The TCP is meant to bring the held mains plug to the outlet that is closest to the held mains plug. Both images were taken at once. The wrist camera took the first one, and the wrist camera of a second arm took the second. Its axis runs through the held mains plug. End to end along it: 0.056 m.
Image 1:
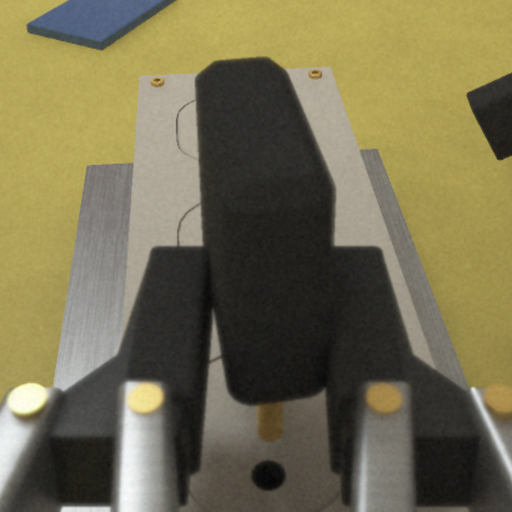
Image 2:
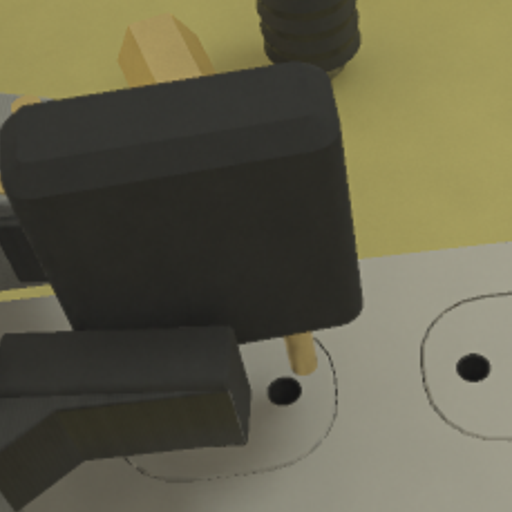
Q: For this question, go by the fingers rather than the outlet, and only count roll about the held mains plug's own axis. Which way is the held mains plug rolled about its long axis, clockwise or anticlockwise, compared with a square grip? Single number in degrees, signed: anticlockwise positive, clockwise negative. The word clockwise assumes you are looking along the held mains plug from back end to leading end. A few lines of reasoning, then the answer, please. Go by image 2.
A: Across its leading end, its midline runs from [170, 391] to [317, 363]
Square in the fingers, that would run from [170, 379] to [318, 374]
So it's rolled about 10° anticlockwise
Final answer: +10
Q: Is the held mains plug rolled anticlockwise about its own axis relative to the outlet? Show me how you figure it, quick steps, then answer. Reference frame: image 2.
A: Across its leading end, its midline runs from [170, 391] to [317, 363]
Matched to the outlet, that would run from [169, 386] to [318, 368]
So it's rolled about 4° anticlockwise
Final answer: Yes
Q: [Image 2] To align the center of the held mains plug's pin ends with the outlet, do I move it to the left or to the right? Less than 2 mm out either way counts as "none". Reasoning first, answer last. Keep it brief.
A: Leading end at [244, 377], outlet at [225, 398]
Gap along the axis ≈ 5.2 mm
Pushed straight in, it lands at [249, 395]
Its miss has a component of 24.4 px to the right
Scale that way ≈ 6.34 px/mm
Offset = 24.4 / 6.34 = 3.8 mm
Final answer: Left
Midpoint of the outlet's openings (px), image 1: [263, 427]
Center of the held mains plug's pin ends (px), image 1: [260, 387]
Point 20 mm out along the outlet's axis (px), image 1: [262, 341]
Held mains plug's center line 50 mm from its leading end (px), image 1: [258, 145]
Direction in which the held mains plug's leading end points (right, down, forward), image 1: [0.00, 0.88, 0.47]
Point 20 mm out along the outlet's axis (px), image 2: [200, 324]
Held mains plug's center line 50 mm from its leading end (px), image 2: [175, 146]
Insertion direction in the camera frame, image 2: [0.02, 0.54, 0.84]
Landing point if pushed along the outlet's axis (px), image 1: [260, 408]
